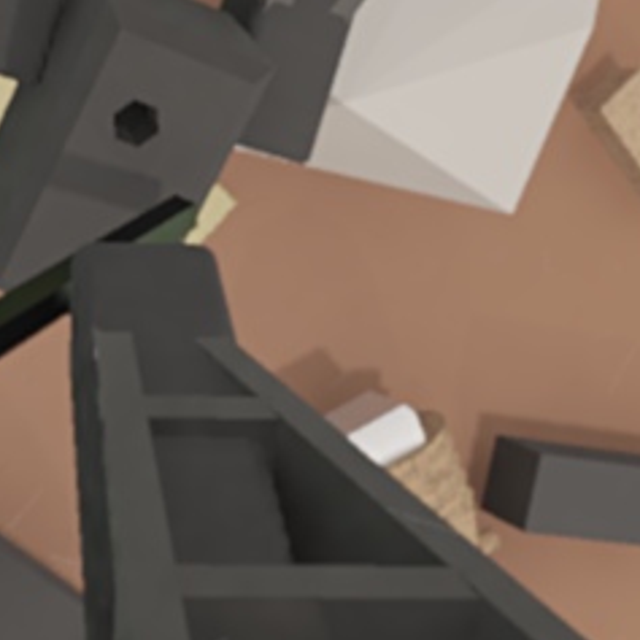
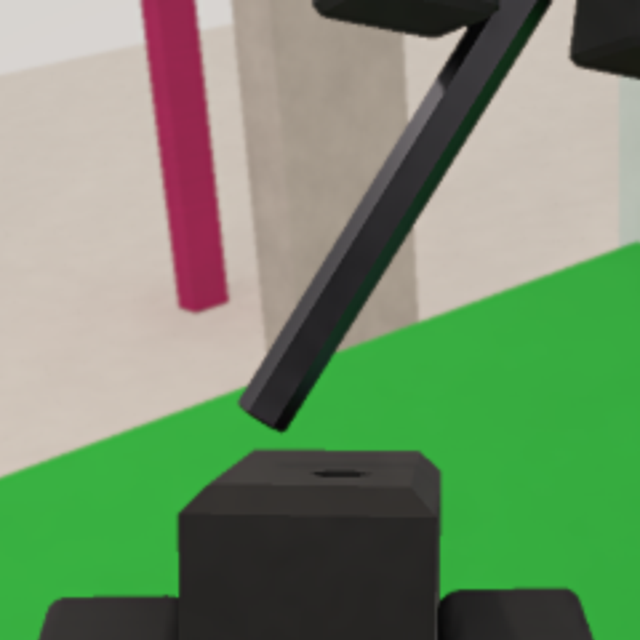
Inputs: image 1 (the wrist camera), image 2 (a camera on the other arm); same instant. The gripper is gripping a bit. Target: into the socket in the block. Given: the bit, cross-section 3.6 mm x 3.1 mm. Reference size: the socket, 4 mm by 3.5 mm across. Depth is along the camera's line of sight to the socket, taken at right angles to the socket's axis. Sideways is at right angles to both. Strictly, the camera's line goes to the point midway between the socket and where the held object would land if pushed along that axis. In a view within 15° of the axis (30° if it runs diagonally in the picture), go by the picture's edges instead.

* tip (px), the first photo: [179, 216]
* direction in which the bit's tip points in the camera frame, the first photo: [0.37, -0.21, 0.90]
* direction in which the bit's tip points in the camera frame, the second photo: [-0.53, 0.83, 0.17]
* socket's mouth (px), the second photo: [341, 474]
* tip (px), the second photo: [259, 419]
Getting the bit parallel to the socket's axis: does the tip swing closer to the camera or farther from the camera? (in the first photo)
closer
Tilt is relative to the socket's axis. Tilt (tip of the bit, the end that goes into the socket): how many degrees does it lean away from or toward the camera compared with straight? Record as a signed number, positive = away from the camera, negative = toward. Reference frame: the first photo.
25°
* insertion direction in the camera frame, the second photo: [-0.01, 0.98, 0.20]
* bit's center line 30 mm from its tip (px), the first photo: [31, 308]
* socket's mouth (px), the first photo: [136, 123]
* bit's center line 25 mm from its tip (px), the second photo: [476, 68]
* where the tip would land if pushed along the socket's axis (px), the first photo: [171, 201]
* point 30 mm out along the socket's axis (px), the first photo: [227, 291]
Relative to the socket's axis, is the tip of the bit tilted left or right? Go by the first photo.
right
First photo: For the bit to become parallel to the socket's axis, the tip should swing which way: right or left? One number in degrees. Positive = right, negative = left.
-21
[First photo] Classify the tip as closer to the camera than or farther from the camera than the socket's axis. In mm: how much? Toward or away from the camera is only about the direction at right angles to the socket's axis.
farther, 7.3 mm
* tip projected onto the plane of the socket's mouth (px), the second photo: [259, 464]
